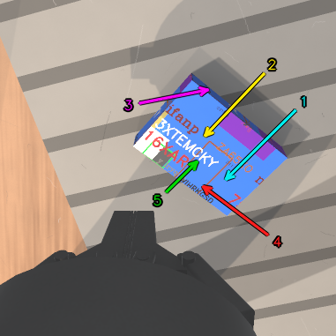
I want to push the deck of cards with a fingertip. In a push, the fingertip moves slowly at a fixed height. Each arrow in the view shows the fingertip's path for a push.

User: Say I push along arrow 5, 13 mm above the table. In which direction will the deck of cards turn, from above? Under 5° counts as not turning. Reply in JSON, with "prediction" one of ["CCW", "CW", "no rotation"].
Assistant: {"prediction": "no rotation"}
